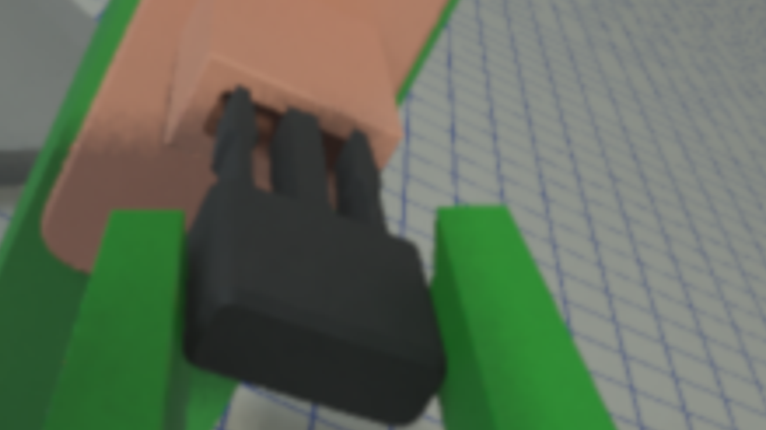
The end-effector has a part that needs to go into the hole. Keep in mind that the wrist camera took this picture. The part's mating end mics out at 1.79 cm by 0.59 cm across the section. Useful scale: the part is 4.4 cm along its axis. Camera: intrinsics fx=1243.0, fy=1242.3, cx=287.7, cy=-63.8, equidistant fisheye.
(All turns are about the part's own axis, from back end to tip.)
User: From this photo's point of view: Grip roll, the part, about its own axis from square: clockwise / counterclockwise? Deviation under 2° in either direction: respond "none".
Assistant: clockwise

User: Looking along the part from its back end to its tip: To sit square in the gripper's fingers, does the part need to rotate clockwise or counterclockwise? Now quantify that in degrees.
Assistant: 23° counterclockwise
